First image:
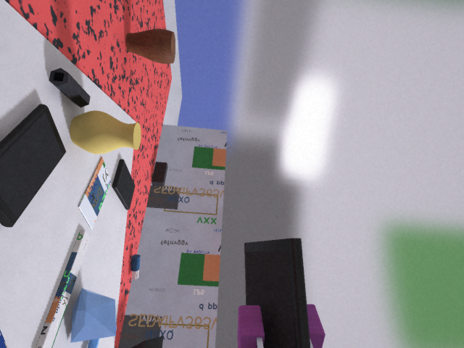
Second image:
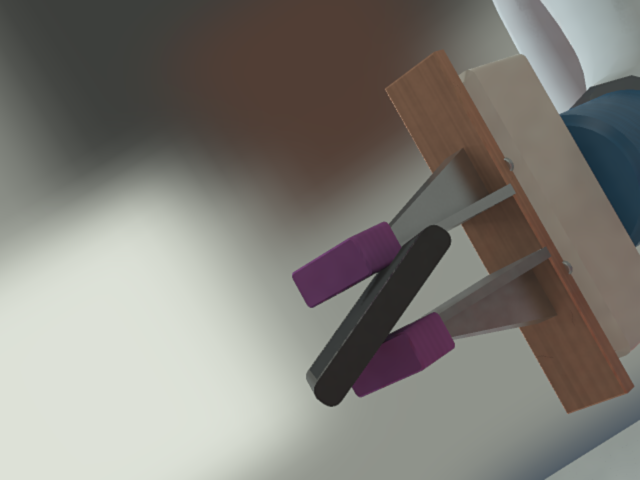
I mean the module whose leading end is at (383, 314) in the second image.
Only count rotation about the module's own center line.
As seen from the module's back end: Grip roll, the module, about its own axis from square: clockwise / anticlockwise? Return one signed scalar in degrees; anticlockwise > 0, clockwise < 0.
-26
